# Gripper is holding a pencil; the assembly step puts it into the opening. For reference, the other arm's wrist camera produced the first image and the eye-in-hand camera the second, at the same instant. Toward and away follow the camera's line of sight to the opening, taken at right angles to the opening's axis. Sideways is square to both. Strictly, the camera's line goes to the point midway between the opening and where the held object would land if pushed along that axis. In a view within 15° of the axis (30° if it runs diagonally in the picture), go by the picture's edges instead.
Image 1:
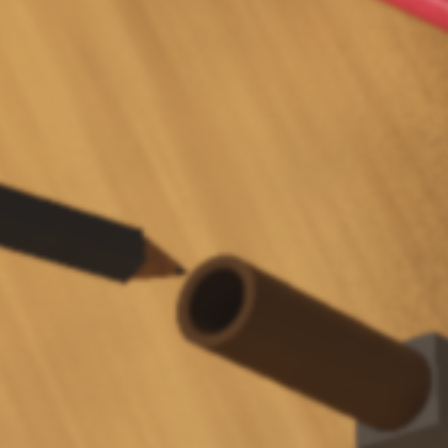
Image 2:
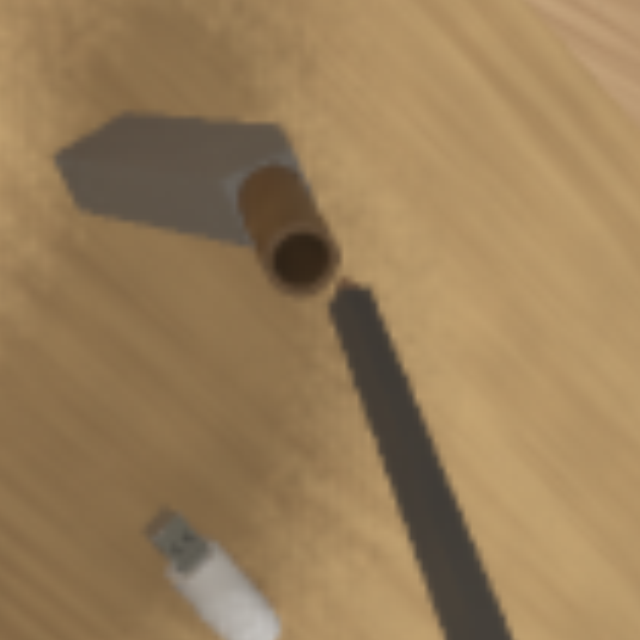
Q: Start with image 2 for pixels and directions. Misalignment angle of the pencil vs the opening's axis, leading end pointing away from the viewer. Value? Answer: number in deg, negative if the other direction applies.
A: -7

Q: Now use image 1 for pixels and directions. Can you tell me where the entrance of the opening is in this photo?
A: (215, 300)

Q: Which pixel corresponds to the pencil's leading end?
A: (184, 272)

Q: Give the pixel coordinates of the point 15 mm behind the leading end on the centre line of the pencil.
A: (88, 242)

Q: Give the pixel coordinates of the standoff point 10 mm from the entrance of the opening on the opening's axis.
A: (157, 271)

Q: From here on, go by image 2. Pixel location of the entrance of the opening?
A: (301, 260)

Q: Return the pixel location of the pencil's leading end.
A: (341, 277)

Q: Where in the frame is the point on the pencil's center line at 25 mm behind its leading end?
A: (372, 357)

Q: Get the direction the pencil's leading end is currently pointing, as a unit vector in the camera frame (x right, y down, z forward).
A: [0.00, -0.44, 0.90]

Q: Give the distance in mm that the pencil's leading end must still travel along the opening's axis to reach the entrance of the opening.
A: 10.2 mm

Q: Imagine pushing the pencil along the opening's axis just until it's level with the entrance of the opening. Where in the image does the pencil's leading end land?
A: (330, 257)

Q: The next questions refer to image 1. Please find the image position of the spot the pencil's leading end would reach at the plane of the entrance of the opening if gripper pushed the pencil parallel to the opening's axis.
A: (243, 301)
